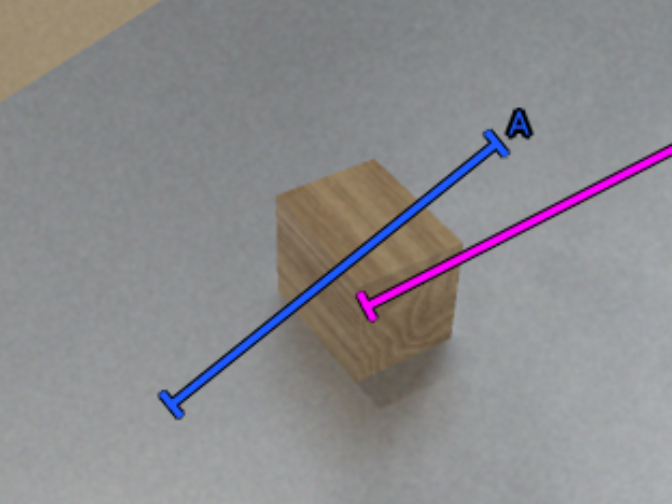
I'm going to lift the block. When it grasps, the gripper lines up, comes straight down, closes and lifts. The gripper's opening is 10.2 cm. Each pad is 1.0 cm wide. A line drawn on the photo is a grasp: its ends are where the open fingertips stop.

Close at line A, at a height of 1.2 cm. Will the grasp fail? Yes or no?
No
